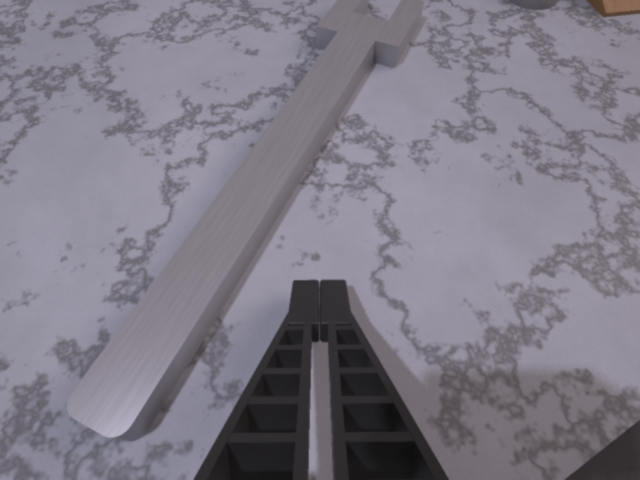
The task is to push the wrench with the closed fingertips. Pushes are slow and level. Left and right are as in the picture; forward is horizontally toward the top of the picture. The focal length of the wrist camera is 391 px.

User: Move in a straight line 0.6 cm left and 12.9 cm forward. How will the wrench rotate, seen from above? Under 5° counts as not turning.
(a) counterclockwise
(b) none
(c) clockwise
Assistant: b
